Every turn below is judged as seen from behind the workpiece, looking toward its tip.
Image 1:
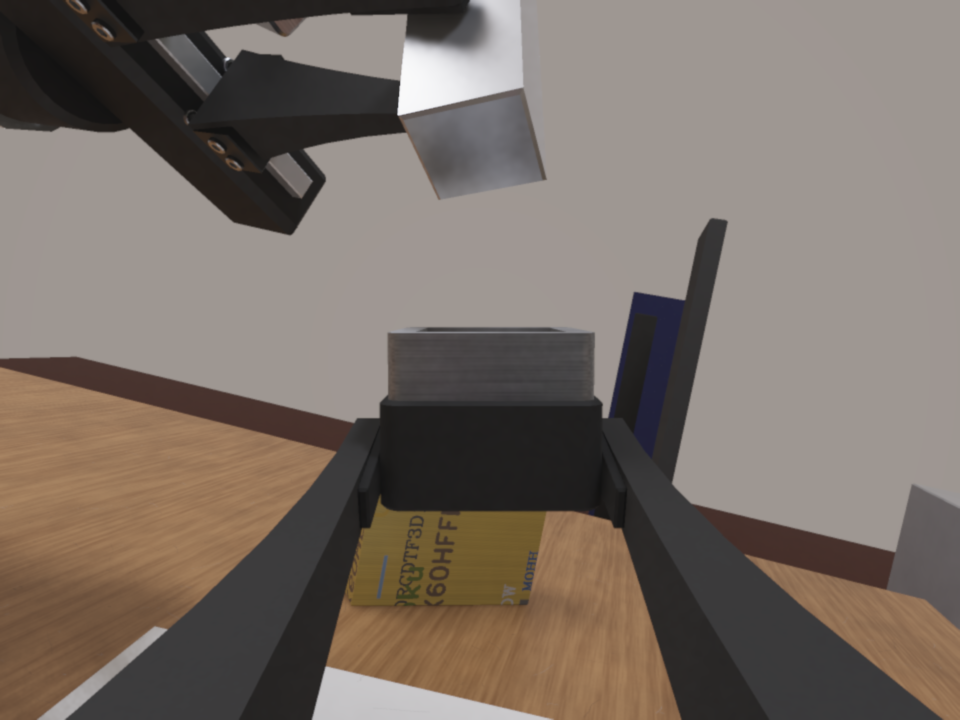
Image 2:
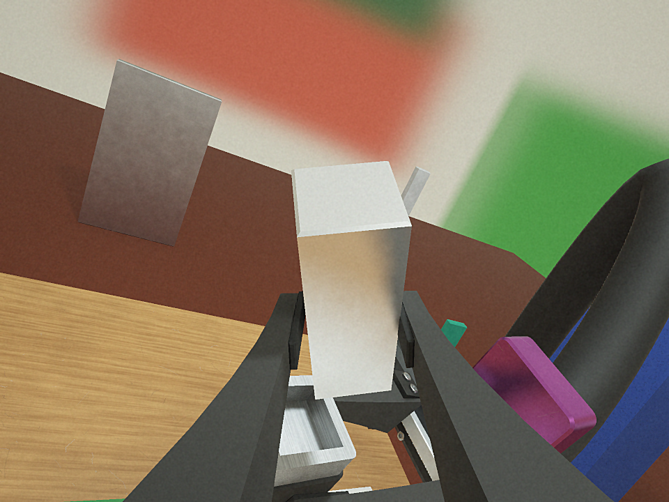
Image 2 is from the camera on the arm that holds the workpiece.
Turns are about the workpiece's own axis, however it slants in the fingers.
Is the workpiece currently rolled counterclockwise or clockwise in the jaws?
counterclockwise

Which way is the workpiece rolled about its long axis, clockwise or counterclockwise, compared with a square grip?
counterclockwise

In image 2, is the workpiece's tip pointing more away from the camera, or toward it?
away
